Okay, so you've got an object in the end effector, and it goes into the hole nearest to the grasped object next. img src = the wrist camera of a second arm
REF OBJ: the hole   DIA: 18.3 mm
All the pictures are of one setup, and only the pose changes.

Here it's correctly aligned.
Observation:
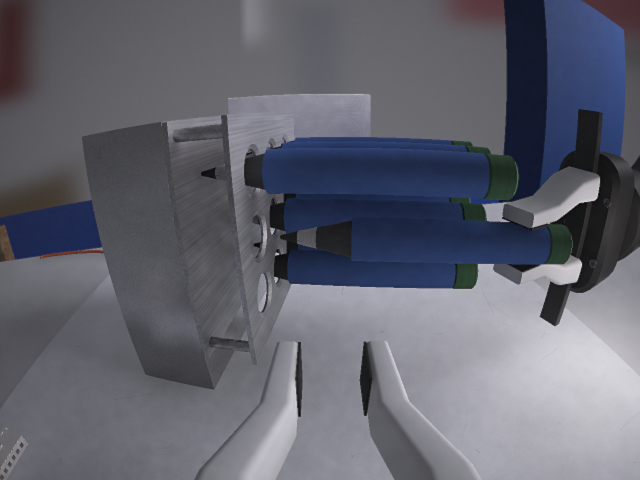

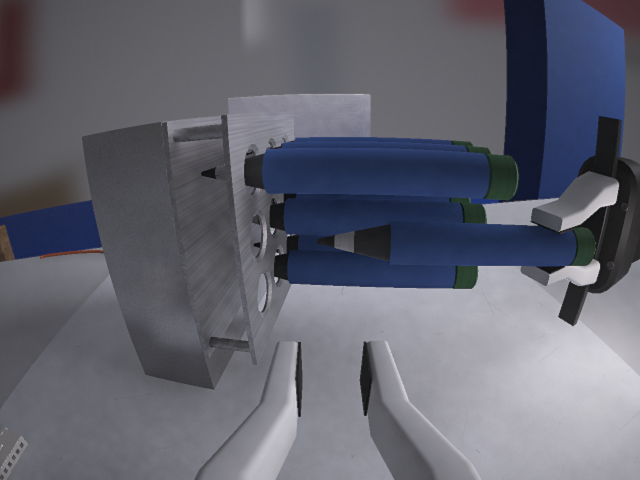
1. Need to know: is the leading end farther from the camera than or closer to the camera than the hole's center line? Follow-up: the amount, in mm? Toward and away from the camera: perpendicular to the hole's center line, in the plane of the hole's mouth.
1.6 mm farther

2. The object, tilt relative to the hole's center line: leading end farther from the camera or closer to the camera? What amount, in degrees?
0°

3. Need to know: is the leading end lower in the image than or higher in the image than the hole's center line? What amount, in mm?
1.3 mm lower

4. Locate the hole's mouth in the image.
x=259, y=236

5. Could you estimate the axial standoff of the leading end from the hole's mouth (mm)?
24.3
